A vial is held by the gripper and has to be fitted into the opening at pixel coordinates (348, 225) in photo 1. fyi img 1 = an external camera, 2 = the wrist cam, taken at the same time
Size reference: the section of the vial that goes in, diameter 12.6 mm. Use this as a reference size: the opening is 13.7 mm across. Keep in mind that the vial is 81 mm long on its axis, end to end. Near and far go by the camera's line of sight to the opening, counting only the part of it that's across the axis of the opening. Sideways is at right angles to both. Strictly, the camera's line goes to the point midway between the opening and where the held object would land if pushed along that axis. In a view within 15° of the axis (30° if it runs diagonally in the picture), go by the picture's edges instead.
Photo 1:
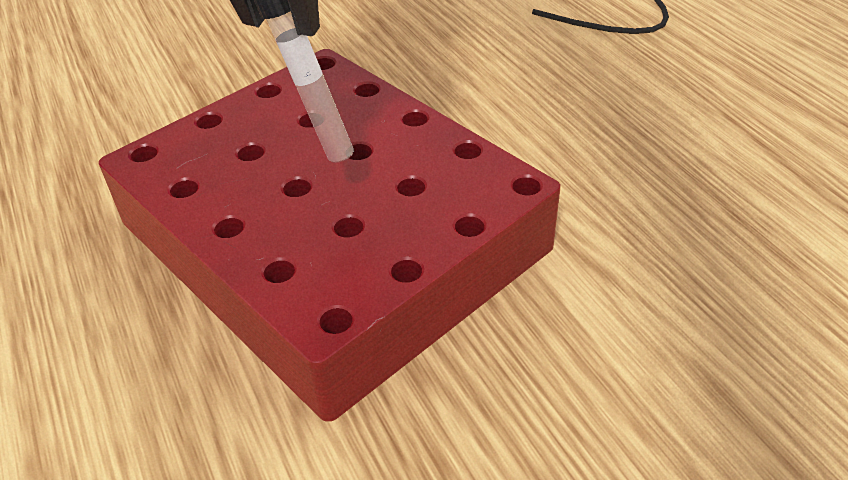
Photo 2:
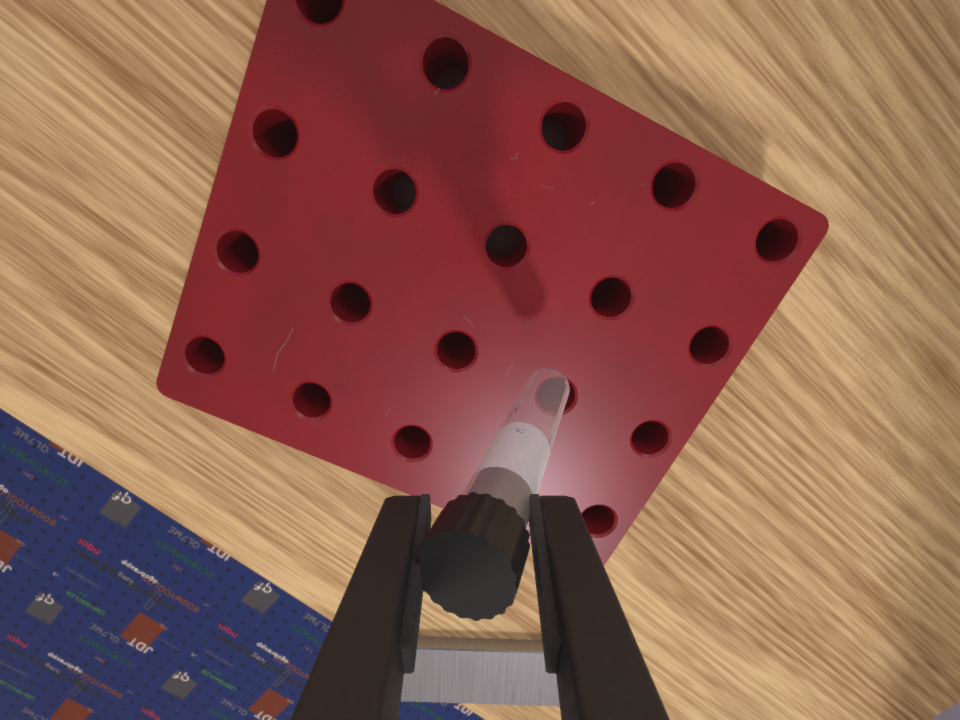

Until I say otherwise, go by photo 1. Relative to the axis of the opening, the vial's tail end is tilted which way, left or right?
left

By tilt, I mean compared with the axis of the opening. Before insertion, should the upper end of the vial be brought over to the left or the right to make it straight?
right

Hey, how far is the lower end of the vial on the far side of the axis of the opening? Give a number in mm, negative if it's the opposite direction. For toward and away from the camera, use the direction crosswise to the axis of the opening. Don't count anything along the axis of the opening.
16

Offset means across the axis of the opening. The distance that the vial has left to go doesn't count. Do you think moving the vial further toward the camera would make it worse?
No

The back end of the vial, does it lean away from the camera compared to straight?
Yes

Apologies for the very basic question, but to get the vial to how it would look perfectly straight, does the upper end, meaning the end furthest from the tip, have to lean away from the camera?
No

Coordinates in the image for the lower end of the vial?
[341, 155]

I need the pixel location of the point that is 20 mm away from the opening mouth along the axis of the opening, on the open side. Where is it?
[343, 193]

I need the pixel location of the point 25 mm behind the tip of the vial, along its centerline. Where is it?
[321, 108]

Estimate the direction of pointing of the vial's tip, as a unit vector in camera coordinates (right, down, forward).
[0.29, 0.75, 0.59]

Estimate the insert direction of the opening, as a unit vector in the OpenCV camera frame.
[0.03, 0.71, 0.70]

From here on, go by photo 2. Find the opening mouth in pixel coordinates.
[556, 396]

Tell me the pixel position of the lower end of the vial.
[548, 386]

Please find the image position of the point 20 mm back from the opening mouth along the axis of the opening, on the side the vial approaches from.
[565, 420]

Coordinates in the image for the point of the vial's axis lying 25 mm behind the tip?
[533, 420]

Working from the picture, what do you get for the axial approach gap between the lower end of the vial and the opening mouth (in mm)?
28

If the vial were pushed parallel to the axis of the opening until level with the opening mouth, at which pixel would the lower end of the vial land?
[537, 357]

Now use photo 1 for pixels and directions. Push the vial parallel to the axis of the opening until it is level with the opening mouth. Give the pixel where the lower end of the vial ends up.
[347, 202]
